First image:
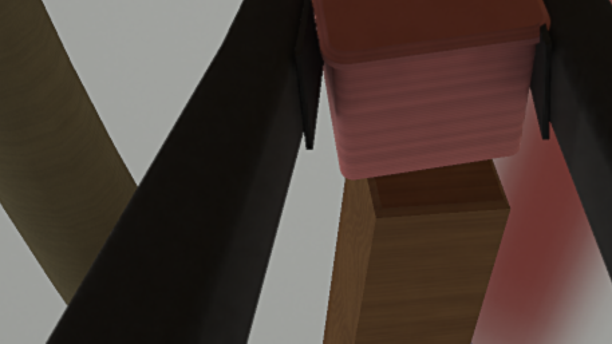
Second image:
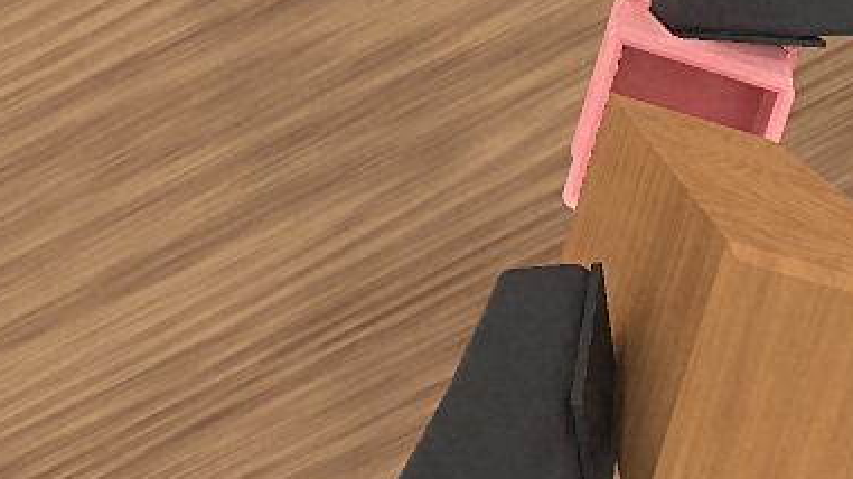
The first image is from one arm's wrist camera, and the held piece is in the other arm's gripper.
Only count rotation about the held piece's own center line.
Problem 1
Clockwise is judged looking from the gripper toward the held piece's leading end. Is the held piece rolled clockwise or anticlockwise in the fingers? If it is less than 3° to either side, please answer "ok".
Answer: Clockwise

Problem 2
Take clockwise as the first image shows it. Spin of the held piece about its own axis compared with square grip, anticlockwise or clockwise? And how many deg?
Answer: Anticlockwise, 22.3°

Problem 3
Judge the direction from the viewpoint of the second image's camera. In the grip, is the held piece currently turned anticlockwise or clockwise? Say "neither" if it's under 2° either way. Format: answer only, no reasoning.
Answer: Clockwise
